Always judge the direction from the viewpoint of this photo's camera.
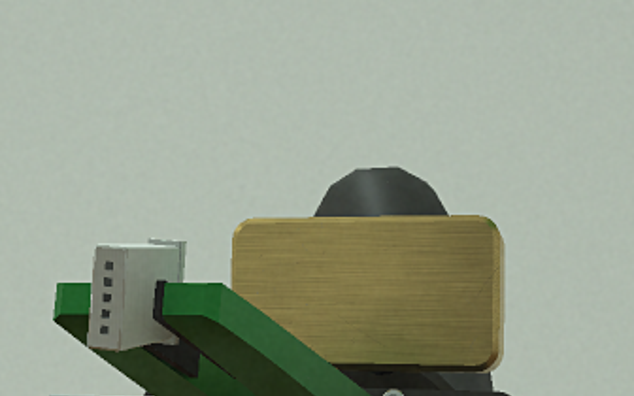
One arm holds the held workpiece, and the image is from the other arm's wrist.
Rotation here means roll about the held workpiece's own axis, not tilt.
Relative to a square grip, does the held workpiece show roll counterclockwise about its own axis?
no
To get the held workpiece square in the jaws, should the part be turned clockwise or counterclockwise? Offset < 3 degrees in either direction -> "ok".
counterclockwise
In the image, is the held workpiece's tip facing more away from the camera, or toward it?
toward
